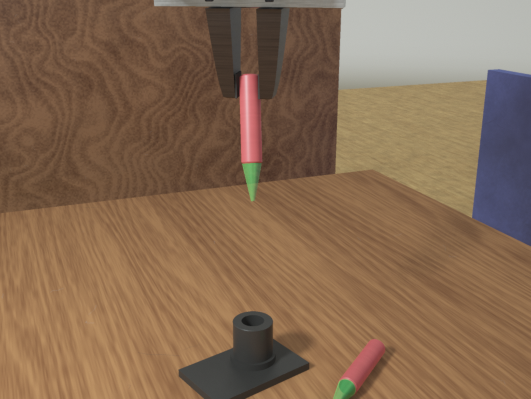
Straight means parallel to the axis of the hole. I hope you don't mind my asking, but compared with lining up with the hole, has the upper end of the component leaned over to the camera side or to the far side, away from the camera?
Far side

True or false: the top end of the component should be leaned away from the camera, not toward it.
False
